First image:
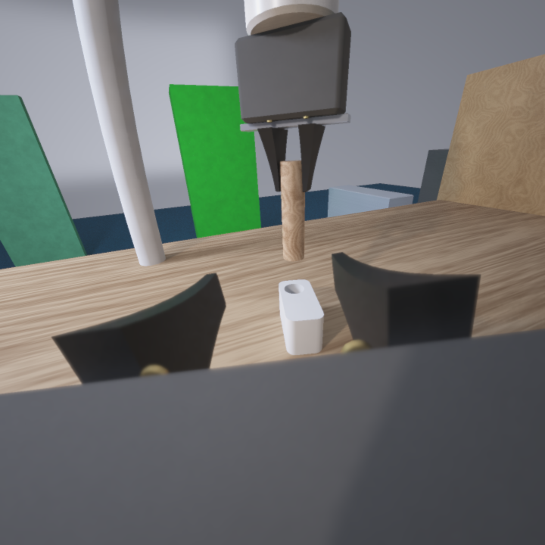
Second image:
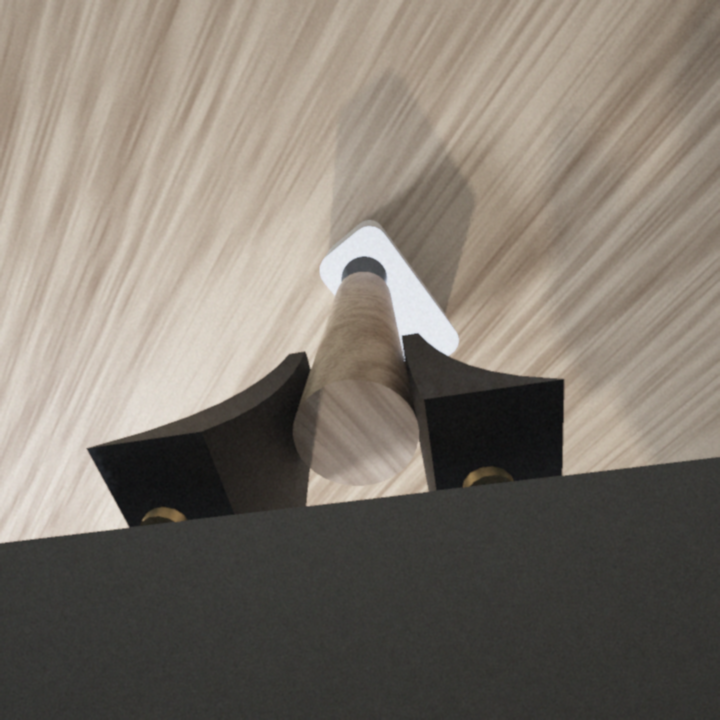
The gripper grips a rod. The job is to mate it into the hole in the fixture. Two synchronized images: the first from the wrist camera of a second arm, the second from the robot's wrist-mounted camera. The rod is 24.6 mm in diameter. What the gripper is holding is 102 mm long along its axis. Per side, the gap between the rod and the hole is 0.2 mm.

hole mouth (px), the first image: [294, 288]
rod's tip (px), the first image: [293, 257]
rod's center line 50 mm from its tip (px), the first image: [293, 214]
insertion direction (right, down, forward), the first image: [0.05, 0.89, 0.44]
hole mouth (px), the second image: [364, 279]
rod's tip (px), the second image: [363, 300]
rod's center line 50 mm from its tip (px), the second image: [361, 340]
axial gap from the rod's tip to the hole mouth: 42.5 mm
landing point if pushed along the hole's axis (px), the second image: [364, 279]
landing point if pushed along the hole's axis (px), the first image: [294, 288]
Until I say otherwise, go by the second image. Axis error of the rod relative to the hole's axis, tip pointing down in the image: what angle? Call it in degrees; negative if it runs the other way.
0
